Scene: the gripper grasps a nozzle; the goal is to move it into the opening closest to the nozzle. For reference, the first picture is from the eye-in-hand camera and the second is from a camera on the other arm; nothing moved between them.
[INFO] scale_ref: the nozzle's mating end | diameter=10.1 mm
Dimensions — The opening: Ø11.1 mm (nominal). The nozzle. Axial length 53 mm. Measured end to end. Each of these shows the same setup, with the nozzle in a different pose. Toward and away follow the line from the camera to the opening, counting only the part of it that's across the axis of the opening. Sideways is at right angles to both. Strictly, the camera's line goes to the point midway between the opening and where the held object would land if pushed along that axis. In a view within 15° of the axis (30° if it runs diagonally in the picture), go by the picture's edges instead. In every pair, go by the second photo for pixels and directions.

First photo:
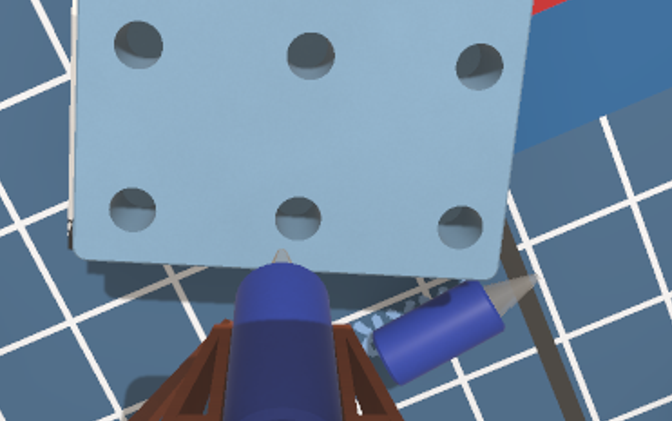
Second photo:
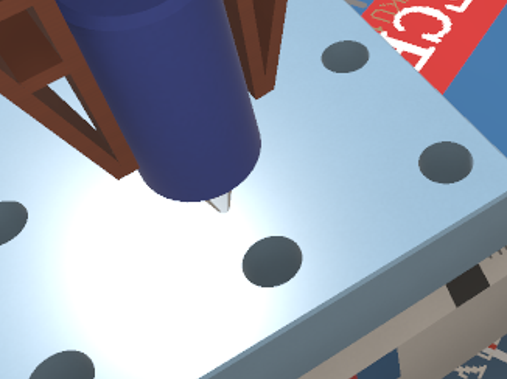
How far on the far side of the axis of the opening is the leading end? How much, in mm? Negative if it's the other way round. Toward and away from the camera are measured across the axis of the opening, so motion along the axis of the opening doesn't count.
-1
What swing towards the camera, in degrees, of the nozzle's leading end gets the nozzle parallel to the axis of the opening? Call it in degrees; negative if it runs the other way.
8
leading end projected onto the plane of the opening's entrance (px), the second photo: [248, 273]

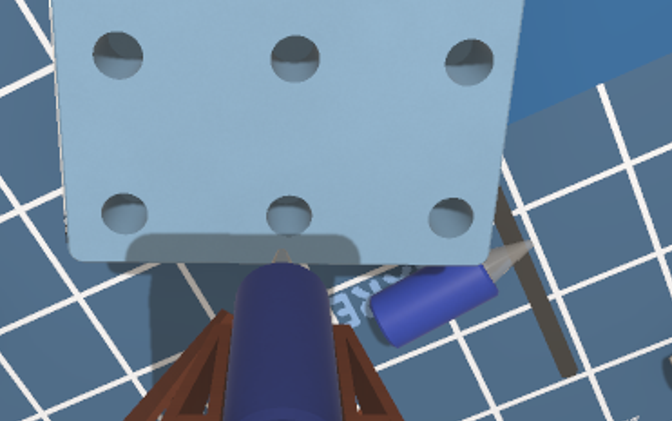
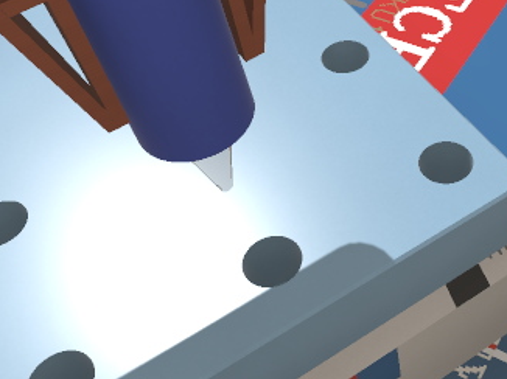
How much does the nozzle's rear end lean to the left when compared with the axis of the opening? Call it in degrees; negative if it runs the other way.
2
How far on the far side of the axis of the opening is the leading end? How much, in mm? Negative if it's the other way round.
3
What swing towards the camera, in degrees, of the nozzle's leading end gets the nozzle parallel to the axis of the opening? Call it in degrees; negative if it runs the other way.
0
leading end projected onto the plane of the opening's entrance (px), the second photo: [251, 256]

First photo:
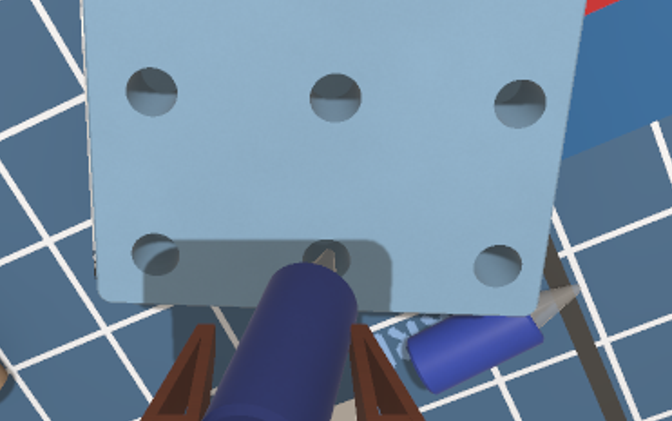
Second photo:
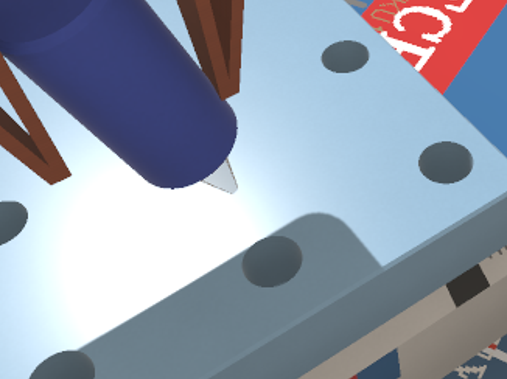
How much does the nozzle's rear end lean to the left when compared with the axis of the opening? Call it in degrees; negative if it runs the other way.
14
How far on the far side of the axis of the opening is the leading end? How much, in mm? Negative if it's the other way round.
9
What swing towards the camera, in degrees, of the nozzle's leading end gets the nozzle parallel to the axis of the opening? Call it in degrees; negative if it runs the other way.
5
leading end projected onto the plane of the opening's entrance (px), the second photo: [247, 228]

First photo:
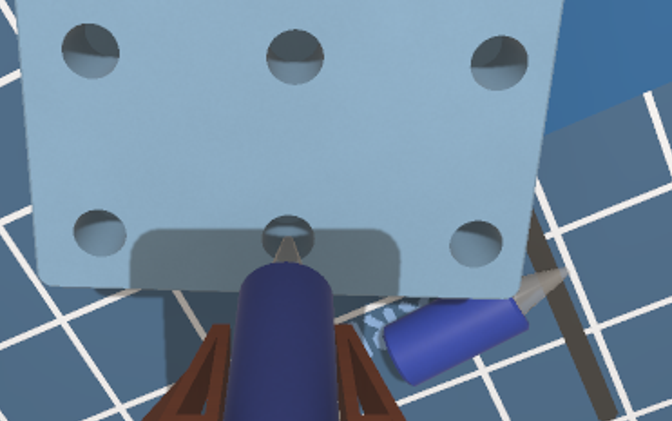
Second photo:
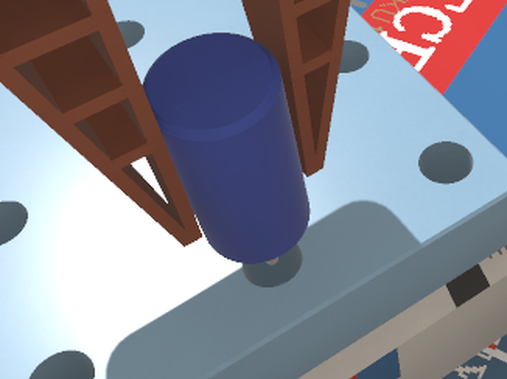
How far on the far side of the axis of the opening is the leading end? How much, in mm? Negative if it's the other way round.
0
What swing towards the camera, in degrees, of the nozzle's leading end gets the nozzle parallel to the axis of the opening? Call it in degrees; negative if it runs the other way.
8
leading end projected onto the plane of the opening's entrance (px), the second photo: [272, 260]

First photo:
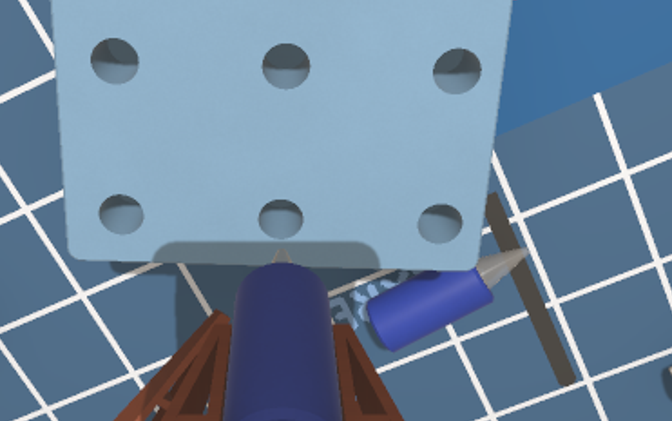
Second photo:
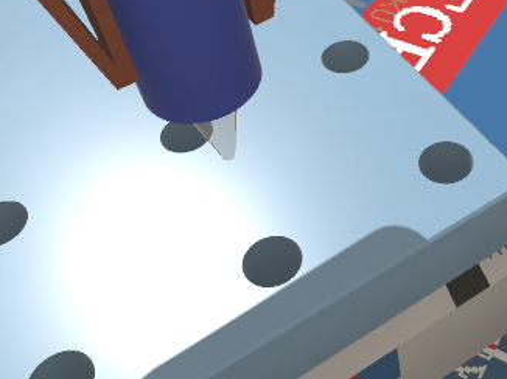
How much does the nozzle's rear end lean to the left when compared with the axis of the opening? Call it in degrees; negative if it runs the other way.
0
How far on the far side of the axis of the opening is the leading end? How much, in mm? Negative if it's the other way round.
6
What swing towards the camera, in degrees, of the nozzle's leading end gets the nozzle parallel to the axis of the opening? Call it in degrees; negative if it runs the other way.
0
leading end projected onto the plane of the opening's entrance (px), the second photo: [258, 239]

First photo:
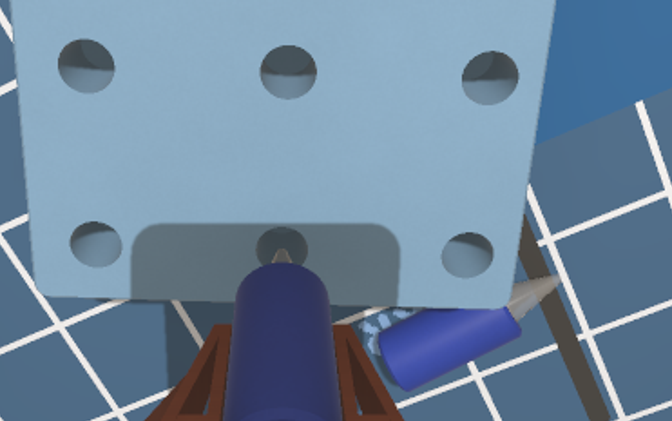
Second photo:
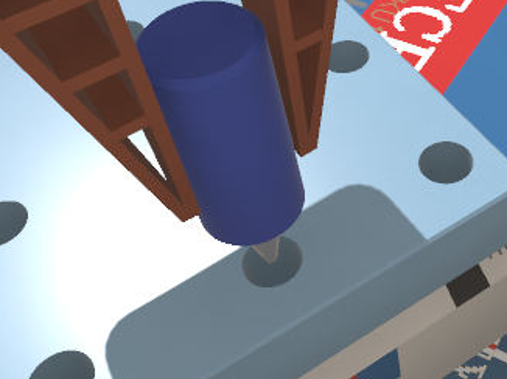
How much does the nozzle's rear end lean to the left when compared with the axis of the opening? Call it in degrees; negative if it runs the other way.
0
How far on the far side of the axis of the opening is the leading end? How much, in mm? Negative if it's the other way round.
0
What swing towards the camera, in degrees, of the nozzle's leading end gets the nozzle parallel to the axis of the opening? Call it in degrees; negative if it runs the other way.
0
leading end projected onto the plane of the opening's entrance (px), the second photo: [272, 261]
